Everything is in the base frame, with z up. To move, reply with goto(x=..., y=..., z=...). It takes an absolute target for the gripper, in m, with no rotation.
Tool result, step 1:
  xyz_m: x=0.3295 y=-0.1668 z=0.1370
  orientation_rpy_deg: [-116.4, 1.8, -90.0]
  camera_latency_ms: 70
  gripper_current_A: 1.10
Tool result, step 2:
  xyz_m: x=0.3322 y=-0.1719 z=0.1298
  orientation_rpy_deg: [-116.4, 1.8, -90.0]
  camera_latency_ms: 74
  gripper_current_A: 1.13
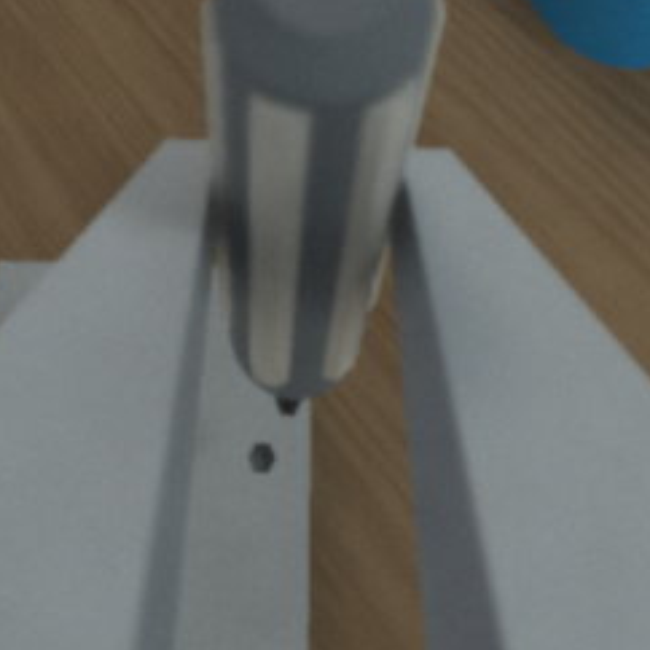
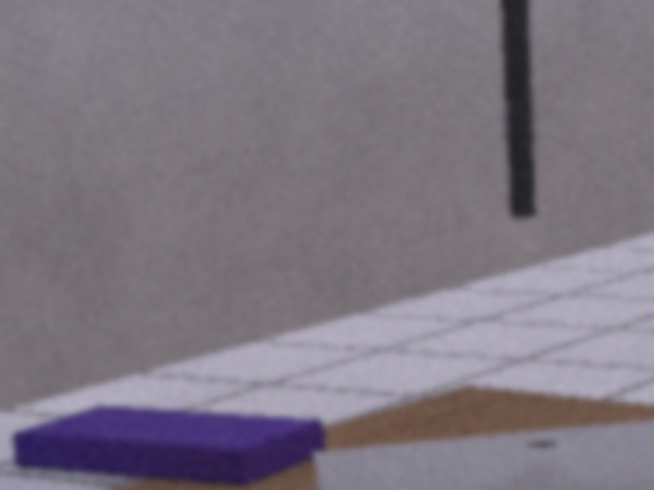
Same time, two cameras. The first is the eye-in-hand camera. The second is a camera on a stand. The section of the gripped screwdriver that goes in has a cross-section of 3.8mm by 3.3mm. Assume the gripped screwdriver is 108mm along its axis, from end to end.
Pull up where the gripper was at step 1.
x=0.3295 y=-0.1668 z=0.1370
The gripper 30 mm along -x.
goto(x=0.3022, y=-0.1719, z=0.1298)
